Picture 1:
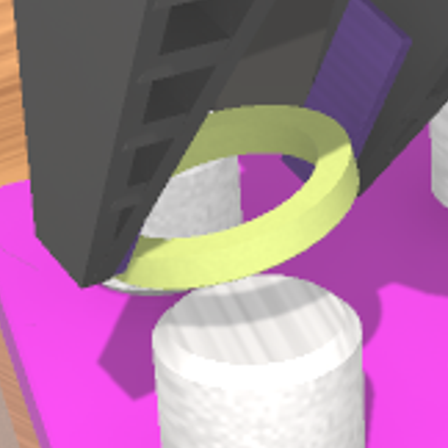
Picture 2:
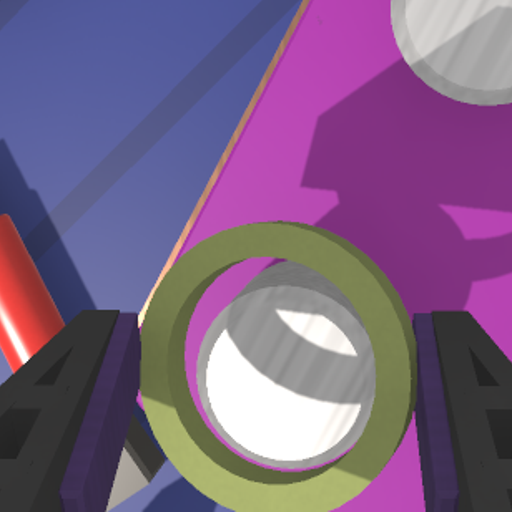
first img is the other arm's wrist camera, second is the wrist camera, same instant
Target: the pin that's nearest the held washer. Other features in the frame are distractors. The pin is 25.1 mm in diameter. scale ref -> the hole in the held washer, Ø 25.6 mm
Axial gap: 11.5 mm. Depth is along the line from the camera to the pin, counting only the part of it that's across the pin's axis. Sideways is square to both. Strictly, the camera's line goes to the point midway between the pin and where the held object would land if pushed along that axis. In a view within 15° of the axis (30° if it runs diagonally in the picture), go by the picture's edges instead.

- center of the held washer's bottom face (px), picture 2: [281, 361]
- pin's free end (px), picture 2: [284, 382]
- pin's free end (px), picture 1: [255, 318]
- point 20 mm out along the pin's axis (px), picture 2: [250, 446]
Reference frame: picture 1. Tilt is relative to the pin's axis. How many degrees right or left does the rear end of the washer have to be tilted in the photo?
11.7° right.
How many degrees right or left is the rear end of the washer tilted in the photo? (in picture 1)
11.7° left.
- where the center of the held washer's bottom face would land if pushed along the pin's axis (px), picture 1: [228, 293]
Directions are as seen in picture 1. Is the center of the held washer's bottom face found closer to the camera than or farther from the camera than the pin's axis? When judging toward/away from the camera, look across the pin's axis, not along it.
farther
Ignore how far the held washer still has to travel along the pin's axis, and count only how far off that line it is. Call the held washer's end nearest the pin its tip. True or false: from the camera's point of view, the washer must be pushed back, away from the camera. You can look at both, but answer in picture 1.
False
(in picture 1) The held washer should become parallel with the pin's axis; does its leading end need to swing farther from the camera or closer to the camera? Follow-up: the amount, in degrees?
closer, 2.3°
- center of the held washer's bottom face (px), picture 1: [222, 209]
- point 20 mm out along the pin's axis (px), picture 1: [246, 168]
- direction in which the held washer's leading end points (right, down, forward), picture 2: [0.30, 0.06, 0.95]
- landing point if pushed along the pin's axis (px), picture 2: [298, 332]
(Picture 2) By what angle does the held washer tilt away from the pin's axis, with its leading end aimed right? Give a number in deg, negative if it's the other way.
11.9
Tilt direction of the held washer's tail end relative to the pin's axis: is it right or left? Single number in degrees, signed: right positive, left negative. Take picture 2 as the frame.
-11.9
